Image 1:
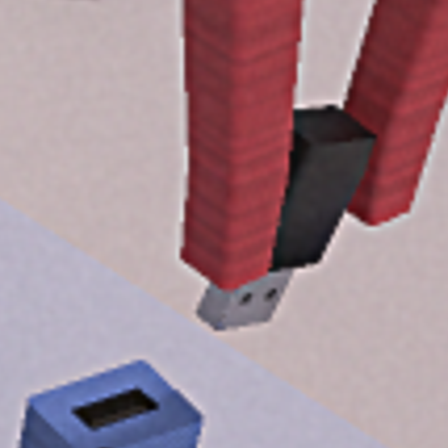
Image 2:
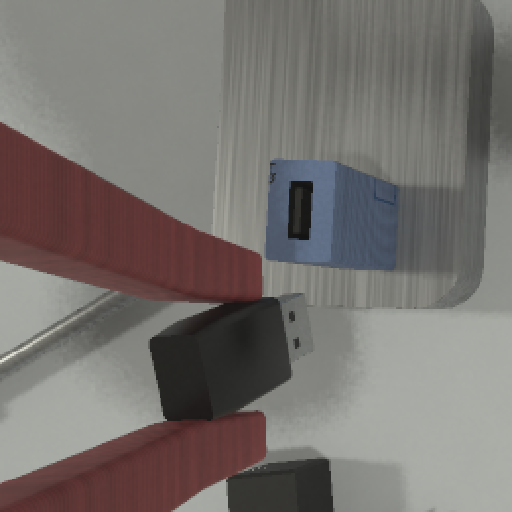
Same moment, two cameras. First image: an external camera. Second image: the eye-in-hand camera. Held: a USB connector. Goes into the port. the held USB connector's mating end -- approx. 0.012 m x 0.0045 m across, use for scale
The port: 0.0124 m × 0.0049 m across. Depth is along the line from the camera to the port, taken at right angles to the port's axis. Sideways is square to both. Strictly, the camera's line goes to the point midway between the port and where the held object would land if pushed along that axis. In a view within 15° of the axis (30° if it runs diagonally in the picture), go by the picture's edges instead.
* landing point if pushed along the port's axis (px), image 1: (224,347)

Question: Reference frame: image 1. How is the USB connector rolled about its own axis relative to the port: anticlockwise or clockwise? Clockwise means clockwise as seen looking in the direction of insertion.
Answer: anticlockwise
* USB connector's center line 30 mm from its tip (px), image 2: (199,370)
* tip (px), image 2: (299,322)
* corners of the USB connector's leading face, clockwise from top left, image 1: (193,313), (247,304), (269,323), (215,332)
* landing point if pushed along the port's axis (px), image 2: (314,322)

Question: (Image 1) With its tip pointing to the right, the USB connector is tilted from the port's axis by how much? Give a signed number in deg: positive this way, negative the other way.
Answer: -11

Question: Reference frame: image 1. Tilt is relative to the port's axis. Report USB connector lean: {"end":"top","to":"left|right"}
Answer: {"end":"top","to":"right"}

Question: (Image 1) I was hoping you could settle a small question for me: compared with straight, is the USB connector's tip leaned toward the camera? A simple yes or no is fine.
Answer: Yes
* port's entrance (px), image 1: (115,408)

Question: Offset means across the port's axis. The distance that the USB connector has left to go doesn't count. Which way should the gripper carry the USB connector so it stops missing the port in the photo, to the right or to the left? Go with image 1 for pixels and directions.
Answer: It should carry it to the left.
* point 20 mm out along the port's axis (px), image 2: (242,196)
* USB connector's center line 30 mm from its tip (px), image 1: (314,150)
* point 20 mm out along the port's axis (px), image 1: (139,300)
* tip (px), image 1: (231,318)

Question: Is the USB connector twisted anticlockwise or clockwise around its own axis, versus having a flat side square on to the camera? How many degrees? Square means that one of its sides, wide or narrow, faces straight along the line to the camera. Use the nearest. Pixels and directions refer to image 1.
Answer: clockwise, 30 degrees
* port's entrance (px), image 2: (300,210)

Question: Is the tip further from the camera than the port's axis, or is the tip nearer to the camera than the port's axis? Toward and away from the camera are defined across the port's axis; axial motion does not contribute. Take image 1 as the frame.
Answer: further

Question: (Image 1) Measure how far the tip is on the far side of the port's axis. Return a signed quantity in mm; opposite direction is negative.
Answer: 19.9
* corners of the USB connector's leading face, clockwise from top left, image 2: (283,294), (305,292), (315,350), (294,351)

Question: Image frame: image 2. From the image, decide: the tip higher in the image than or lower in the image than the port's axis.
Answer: lower

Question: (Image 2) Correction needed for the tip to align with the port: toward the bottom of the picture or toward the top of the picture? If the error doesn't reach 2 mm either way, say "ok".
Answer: up

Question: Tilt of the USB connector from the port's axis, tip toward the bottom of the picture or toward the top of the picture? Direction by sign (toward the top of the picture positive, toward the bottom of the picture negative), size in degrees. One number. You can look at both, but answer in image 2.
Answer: 15

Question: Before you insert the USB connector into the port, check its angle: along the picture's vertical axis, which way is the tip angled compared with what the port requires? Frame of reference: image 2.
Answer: Up

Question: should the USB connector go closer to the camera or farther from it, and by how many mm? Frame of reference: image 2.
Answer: farther from the camera, 6.0 mm

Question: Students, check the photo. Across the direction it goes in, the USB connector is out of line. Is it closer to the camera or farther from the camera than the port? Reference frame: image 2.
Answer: Closer
